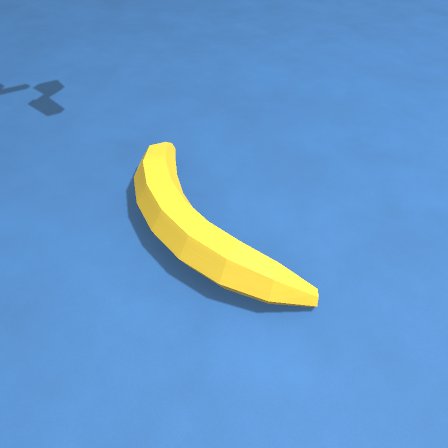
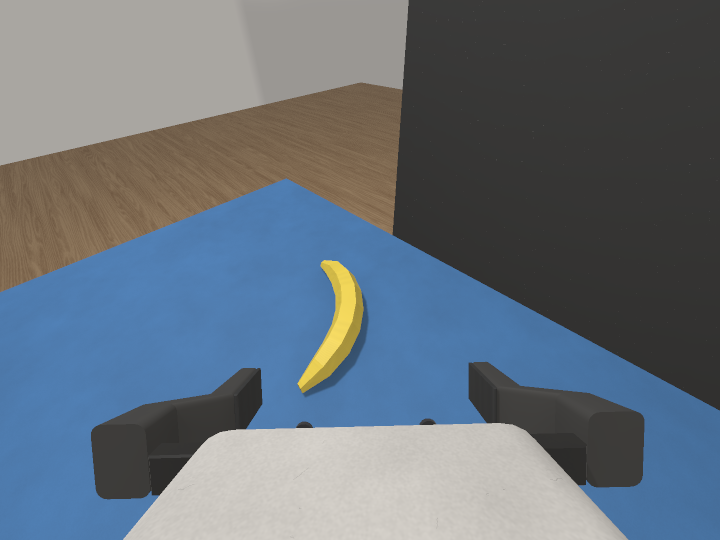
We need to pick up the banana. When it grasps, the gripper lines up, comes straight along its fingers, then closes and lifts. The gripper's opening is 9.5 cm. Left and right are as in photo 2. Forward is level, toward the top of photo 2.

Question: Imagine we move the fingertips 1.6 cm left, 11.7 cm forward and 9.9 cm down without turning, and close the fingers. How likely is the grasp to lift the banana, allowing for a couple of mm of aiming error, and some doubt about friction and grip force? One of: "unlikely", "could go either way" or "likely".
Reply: likely

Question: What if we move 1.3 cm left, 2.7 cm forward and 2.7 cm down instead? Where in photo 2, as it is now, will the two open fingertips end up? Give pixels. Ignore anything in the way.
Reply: [263, 360] and [422, 356]

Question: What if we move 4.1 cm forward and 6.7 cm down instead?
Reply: [300, 370] and [430, 366]

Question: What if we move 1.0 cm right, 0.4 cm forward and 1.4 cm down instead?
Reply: [290, 390] and [479, 385]

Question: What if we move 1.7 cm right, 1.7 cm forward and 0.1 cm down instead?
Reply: [305, 353] and [492, 348]

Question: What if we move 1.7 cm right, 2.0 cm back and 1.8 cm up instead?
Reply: [280, 417] and [542, 410]

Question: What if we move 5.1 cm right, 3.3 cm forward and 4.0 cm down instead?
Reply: [370, 361] and [519, 357]

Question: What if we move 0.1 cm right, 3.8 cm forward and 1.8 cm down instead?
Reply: [287, 336] and [444, 331]

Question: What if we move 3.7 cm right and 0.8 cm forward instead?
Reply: [342, 368] and [541, 363]
